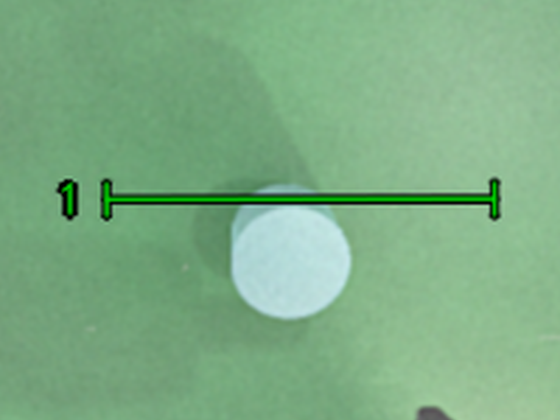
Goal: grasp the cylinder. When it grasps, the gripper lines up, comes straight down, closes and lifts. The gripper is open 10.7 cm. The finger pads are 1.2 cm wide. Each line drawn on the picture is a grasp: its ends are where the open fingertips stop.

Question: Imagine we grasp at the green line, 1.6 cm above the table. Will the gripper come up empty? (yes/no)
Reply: yes
